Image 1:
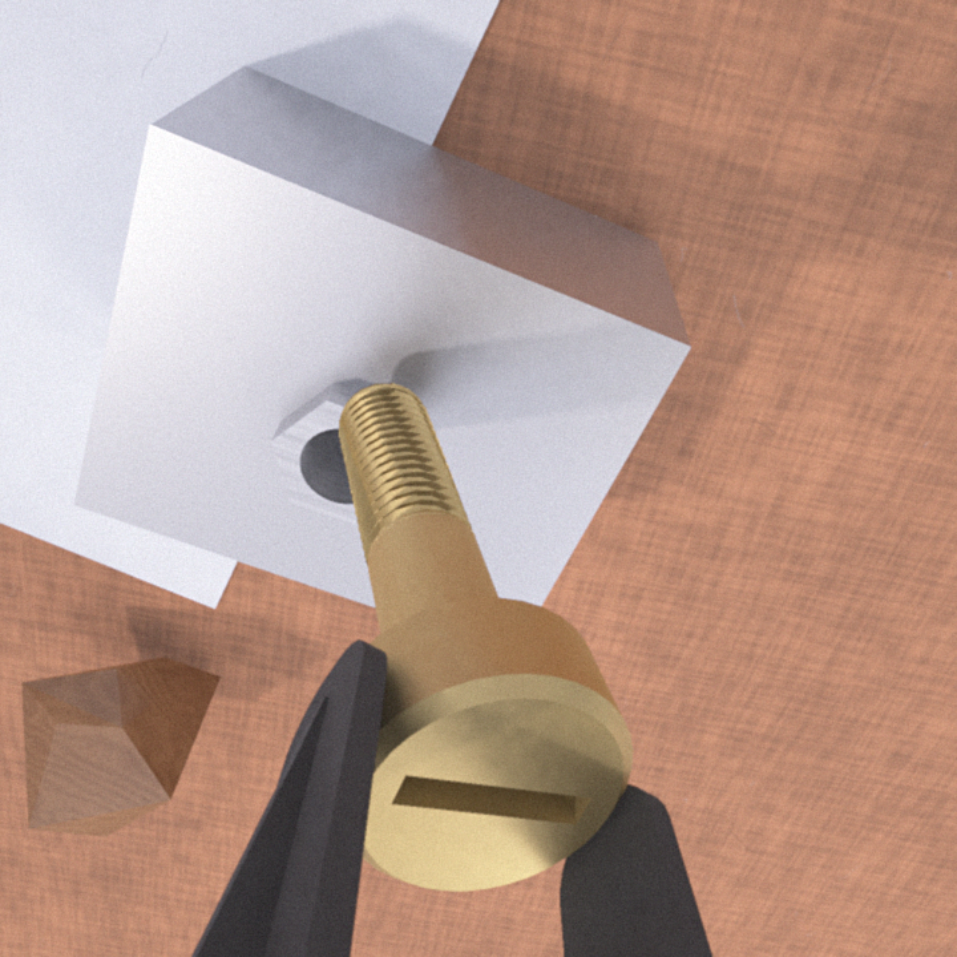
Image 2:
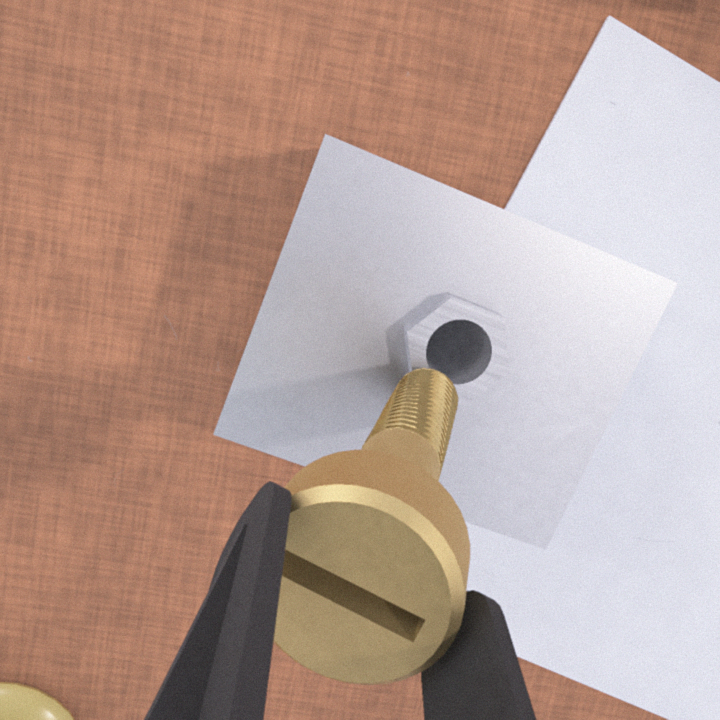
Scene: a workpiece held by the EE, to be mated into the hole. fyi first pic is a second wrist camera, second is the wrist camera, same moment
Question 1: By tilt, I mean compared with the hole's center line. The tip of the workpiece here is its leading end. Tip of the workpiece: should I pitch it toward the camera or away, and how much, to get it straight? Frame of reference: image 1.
Toward, 7°

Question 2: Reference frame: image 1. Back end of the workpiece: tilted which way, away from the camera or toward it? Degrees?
Toward the camera, 7°

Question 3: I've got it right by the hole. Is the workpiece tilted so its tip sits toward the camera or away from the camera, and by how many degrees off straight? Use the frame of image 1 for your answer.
Tip away from the camera, 7°

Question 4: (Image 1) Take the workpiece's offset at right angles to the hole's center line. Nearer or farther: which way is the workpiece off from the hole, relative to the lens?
Nearer

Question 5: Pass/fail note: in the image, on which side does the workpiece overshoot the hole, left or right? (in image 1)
Right

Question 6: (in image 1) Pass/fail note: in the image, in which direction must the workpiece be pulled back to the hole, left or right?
Left

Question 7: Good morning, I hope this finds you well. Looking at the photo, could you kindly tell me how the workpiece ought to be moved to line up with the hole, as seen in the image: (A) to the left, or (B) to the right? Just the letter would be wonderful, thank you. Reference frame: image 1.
A

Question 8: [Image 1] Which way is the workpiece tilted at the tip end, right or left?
Left

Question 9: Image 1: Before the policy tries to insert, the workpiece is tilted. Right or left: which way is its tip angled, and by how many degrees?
Left, 14 degrees
